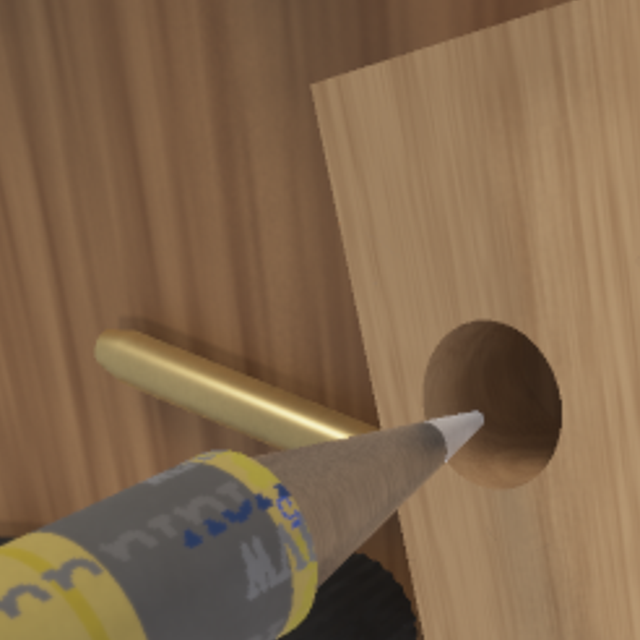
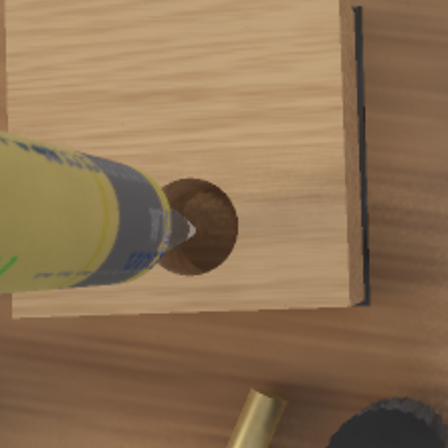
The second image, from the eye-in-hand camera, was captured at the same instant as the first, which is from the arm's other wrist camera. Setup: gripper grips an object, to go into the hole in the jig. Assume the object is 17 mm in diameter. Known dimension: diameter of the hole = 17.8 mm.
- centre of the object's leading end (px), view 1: (477, 419)
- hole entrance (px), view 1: (490, 407)
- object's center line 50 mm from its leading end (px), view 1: (160, 590)
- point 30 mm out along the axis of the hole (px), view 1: (321, 498)
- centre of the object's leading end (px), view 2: (191, 230)
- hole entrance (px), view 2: (189, 226)
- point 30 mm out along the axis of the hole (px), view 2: (133, 221)
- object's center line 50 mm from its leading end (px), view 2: (81, 220)
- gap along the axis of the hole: 1.7 mm
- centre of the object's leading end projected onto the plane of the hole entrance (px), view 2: (193, 231)
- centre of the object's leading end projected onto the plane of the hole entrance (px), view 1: (485, 415)

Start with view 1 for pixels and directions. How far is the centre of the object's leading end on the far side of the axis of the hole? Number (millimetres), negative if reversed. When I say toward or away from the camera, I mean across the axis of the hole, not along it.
1.0

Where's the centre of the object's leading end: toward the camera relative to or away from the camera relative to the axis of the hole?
away

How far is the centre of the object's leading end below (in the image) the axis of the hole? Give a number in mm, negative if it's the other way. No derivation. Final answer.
0.4

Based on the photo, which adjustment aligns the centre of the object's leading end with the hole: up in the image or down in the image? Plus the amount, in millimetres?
up, 0.4 mm

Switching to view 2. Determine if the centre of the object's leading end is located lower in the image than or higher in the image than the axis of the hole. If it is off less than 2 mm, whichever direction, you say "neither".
neither

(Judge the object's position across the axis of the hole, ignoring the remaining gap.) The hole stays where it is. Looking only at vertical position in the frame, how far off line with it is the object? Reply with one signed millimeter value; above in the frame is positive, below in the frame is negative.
-0.7 mm
